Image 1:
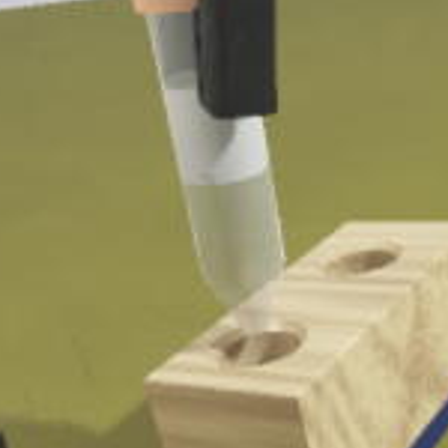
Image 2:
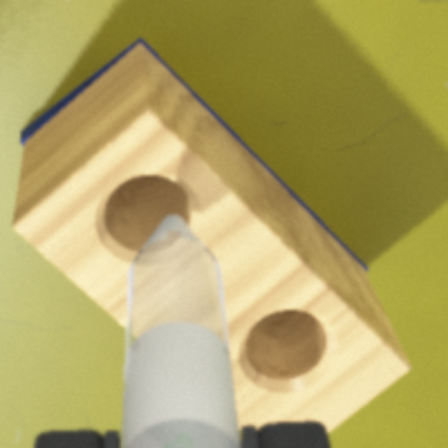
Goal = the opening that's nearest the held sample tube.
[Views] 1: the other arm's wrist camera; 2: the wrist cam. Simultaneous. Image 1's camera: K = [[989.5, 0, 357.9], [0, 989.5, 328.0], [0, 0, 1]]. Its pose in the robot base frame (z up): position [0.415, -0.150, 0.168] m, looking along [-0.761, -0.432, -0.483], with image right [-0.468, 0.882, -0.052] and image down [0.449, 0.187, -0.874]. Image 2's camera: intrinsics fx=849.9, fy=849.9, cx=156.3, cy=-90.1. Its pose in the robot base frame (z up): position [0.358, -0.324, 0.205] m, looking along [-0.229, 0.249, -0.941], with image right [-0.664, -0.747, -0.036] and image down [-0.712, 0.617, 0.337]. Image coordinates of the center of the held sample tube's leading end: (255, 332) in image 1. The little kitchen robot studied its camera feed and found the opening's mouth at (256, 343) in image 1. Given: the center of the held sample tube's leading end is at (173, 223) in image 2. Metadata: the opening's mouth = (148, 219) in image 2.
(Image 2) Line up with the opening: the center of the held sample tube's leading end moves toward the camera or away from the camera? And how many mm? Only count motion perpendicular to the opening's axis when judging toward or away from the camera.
1.6 mm toward
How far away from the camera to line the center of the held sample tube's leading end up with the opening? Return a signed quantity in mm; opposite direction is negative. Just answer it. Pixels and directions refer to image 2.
-1.6
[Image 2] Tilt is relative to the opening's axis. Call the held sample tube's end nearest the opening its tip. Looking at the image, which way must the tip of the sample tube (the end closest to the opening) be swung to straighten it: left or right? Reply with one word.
left
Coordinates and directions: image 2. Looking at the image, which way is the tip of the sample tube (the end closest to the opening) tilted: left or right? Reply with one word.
right
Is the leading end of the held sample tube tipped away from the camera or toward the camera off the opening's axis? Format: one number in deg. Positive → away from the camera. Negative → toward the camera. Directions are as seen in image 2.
-1.9
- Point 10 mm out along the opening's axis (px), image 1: (244, 296)
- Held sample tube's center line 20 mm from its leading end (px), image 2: (176, 301)
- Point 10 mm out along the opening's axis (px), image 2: (152, 252)
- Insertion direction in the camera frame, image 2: [-0.07, -0.24, 0.97]
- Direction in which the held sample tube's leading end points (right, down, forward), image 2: [0.00, -0.28, 0.96]
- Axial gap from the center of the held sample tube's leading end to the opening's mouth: 0.3 mm
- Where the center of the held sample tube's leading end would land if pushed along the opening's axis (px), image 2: (173, 222)
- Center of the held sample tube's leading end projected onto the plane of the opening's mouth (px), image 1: (256, 333)
